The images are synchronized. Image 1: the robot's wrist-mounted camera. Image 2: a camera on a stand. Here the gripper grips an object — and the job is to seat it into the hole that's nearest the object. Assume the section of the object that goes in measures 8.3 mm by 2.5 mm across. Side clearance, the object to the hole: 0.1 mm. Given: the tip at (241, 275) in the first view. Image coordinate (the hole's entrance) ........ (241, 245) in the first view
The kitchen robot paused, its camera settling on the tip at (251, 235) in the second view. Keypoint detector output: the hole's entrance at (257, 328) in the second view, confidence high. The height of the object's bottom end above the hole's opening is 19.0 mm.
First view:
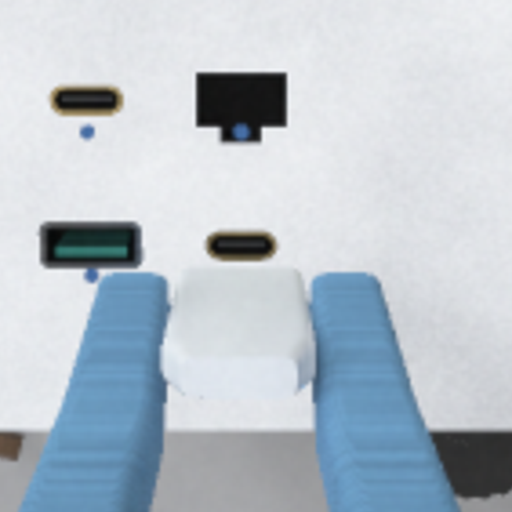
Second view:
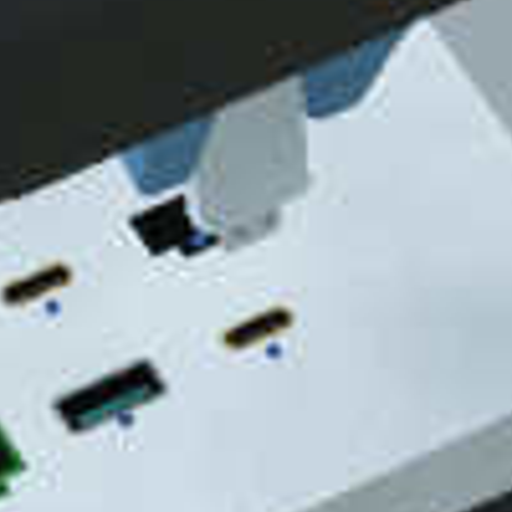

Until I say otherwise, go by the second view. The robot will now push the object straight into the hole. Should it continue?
Yes. It's lined up and straight, so guide it straight in.
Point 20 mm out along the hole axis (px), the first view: (241, 277)
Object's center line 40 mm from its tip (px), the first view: (238, 366)
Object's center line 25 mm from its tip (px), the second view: (240, 106)
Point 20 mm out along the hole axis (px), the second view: (250, 230)
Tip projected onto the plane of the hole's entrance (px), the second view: (257, 328)
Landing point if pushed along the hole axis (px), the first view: (241, 245)
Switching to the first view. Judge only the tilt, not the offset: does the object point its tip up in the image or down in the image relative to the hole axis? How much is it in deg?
0°
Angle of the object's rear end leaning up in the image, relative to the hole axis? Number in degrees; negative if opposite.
0
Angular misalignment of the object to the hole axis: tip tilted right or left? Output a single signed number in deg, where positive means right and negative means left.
0
